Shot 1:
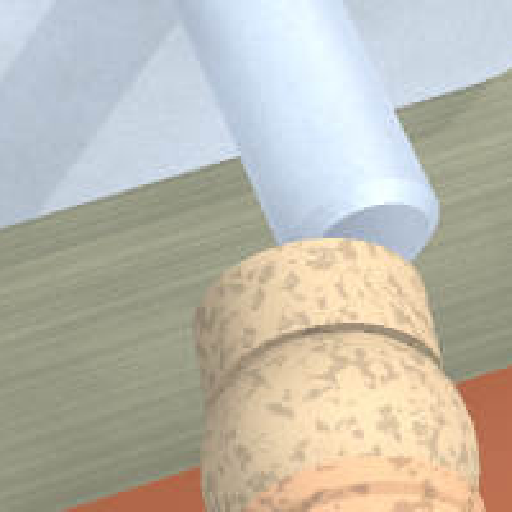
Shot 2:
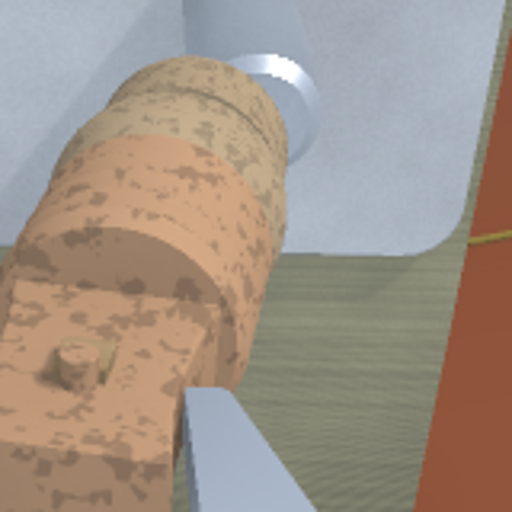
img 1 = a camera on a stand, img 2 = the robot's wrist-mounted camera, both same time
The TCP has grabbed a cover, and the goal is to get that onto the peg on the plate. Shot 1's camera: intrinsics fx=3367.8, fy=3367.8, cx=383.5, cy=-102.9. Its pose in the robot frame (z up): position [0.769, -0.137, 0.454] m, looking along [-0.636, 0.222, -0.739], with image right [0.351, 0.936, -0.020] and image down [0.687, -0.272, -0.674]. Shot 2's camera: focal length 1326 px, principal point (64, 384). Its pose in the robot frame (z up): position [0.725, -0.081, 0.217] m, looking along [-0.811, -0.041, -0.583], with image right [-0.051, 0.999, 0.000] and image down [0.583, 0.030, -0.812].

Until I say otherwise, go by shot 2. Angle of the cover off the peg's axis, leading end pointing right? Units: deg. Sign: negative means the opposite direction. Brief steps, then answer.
Leading end at (192, 149)
50 mm back along its center line: (121, 320)
If it were straight, that would be at (203, 345)
The difference has a component of 78.2 px left
At about 8.96 px/mm, that's 78.2 / 8.96 = 8.7 mm
Its tail end leans asin(8.7 / 50) = 10° that way, so its leading end points right
Final answer: 10
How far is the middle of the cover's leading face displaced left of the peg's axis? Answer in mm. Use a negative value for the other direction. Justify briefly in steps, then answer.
Leading end at (192, 149), peg at (256, 122)
Gap along the axis ≈ 5.0 mm
Pushed straight on, it lands at (191, 134)
Its miss has a component of 65.6 px left
Scale that way ≈ 6.97 px/mm
Offset = 65.6 / 6.97 = 9.4 mm
Final answer: 9.4
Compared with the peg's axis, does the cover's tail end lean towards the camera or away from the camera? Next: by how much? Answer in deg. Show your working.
Leading end at (192, 149)
50 mm back along its center line: (121, 320)
If it were straight, that would be at (203, 345)
The difference has a component of 29.8 px towards the camera
At about 7.49 px/mm, that's 29.8 / 7.49 = 4.0 mm
Its tail end leans asin(4.0 / 50) = 5° that way, so its leading end points away from the camera
Final answer: Towards, 5°
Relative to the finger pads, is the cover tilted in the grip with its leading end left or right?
Right
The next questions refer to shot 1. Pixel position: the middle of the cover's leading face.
(309, 313)
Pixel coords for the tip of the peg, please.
(369, 246)
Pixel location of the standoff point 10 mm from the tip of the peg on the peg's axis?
(399, 312)
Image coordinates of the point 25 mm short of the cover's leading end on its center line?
(344, 489)
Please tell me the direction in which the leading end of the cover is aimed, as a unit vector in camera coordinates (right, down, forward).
[-0.17, -0.69, 0.70]
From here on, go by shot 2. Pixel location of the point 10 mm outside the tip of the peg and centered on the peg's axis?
(260, 153)
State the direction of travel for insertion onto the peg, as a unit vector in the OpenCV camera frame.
[0.05, -0.58, 0.81]
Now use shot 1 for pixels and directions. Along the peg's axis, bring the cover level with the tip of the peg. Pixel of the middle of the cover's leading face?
(295, 280)
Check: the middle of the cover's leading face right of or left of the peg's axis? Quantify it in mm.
Left, 9.4 mm
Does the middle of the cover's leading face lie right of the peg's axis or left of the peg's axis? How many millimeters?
Left, 9.4 mm
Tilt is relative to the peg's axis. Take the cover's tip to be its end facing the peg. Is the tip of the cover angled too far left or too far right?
Too far right
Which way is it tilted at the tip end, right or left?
right
